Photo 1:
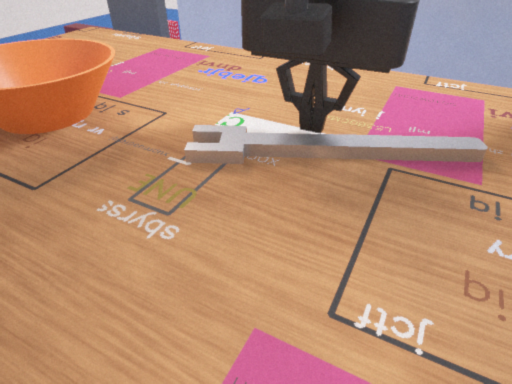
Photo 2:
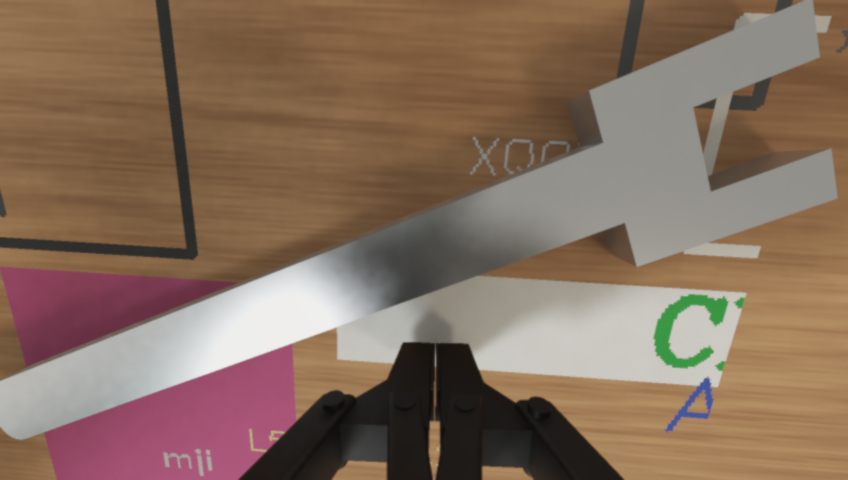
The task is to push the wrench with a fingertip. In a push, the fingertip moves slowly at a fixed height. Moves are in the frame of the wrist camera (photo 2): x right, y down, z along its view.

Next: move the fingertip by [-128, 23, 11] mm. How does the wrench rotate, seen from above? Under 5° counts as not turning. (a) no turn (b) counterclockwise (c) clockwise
a
